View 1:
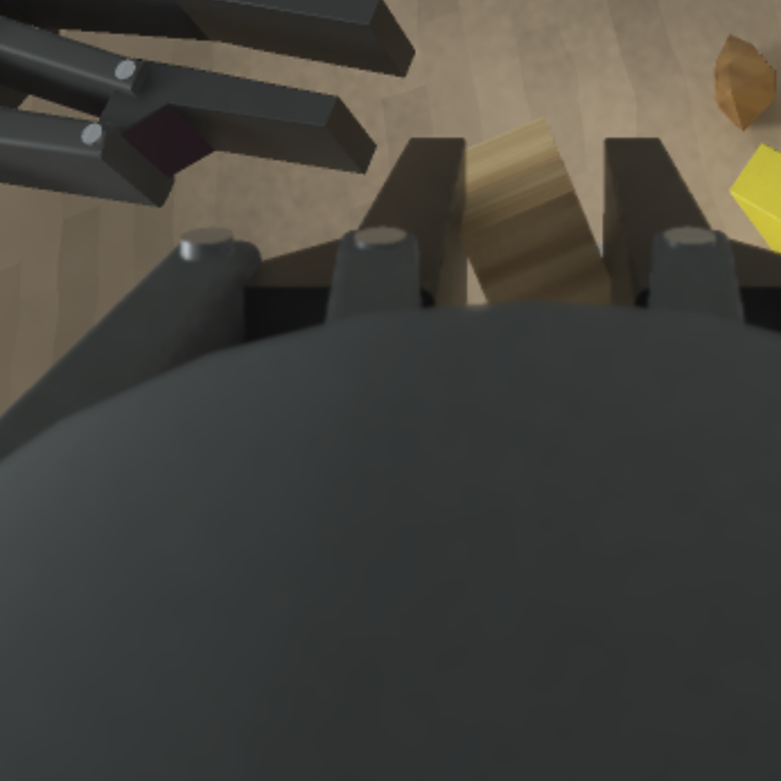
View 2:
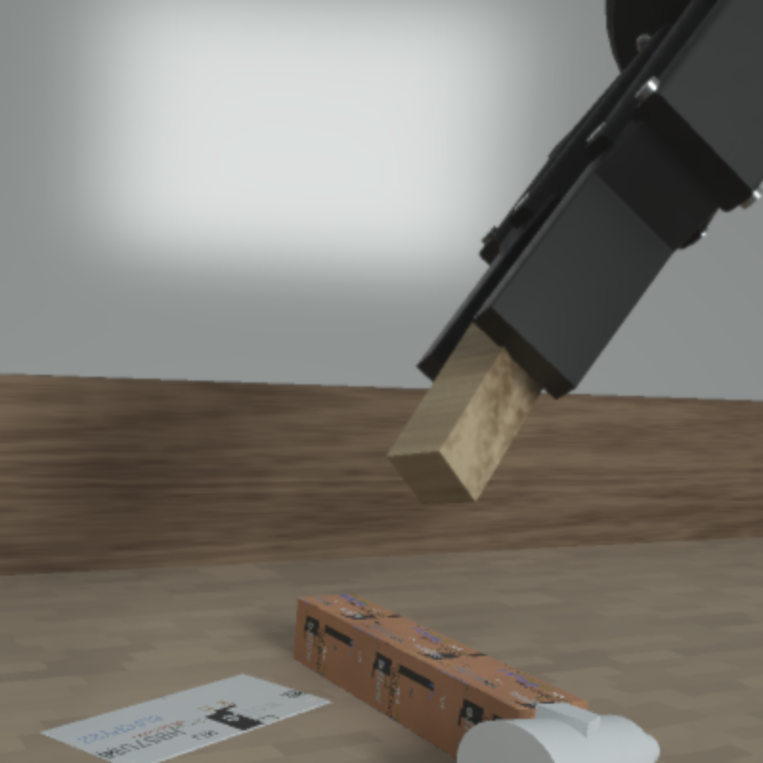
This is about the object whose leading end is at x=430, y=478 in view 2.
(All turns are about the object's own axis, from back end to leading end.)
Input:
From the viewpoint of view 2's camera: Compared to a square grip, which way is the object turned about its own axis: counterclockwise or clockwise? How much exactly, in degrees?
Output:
22.4° clockwise
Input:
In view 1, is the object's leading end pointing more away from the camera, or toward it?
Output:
Away
